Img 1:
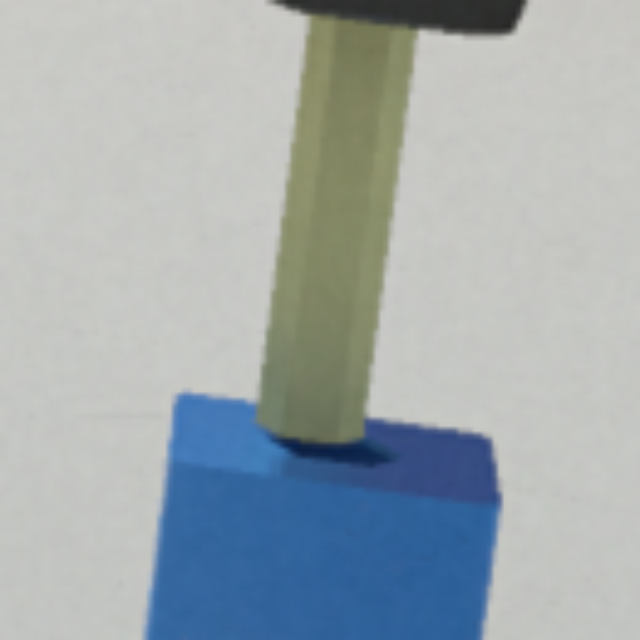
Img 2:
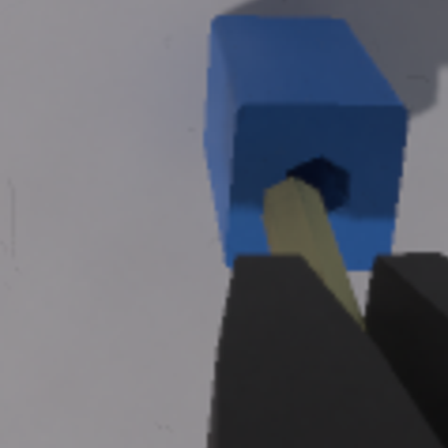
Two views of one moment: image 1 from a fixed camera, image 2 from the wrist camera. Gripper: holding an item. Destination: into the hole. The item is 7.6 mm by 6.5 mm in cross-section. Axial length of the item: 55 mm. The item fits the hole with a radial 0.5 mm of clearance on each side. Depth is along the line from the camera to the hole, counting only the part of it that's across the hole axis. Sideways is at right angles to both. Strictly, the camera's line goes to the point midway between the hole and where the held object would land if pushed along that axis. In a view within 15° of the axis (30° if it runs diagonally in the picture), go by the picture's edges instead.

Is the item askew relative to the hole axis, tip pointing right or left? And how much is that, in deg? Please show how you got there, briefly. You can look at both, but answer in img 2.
Tip at [290, 204]
10 mm back along its center line: [301, 242]
If it were straight, that would be at [302, 242]
The difference has a component of 1.4 px left
At about 8.87 px/mm, that's 1.4 / 8.87 = 0.2 mm
Its rear end leans asin(0.2 / 10) = 1° that way, so its tip points right
Answer: right, 1°
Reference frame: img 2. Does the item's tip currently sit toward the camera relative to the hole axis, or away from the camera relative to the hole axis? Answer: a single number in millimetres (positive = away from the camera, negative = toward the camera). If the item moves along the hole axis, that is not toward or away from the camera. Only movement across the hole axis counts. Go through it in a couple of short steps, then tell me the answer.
Img 2: tip at [290, 204], hole at [316, 190]
Img 1: tip at [308, 430], hole at [334, 447]
Let g be the gap along the axis, d the offset away from img 2's camera, and s the offset to the right in img 2
s ≈ -3.5 mm
In img 2 it looks 0.4 mm out along the axis: 0.46 g + 0.89 d + 0.03 s = 0.4
In img 1 it looks 0.9 mm out along the axis: 0.97 g - 0.1 d - 0.21 s = 0.9
Solving: g = 0.2 mm, d = 0.5 mm
Answer: 0.5
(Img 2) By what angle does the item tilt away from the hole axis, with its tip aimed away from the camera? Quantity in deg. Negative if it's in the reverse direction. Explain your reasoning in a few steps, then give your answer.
If it were straight, the item would be seen about 27° from end-on
It's seen about 27° from end-on
Its rear end leans 27 - 27 = 0°
Answer: 0
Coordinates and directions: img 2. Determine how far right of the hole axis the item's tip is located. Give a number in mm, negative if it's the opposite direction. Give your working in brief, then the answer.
Tip at [290, 204], hole at [316, 190]
Gap along the axis ≈ 0.2 mm
Pushed straight in, it lands at [290, 203]
Its miss has a component of 29.3 px left
Scale that way ≈ 8.25 px/mm
Offset = 29.3 / 8.25 = 3.6 mm
Answer: -3.6
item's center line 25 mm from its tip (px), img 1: [356, 74]
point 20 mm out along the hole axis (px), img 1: [373, 161]
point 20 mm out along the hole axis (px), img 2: [347, 270]
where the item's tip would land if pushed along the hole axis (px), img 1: [308, 433]
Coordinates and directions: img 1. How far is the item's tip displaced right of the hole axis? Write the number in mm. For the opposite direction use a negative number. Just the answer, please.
-1.9
